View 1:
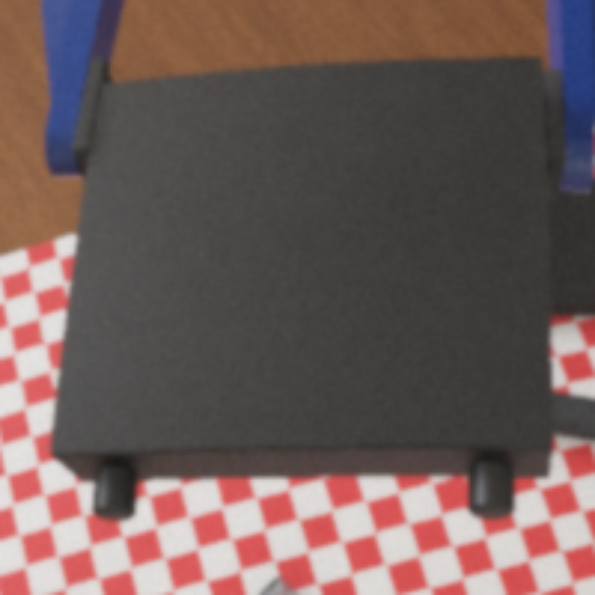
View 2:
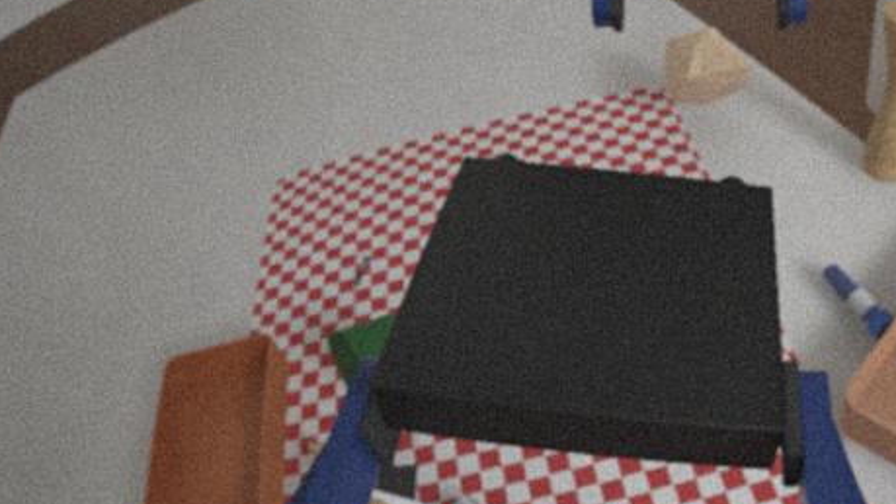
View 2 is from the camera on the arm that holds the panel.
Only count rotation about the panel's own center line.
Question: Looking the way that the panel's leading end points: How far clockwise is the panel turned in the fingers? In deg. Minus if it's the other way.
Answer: +7

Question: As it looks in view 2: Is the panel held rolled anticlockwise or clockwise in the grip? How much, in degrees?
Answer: 7 degrees clockwise

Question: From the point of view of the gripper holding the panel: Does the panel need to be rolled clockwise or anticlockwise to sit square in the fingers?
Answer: anticlockwise

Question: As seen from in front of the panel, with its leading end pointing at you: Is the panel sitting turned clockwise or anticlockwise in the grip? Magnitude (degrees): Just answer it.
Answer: 7 degrees anticlockwise
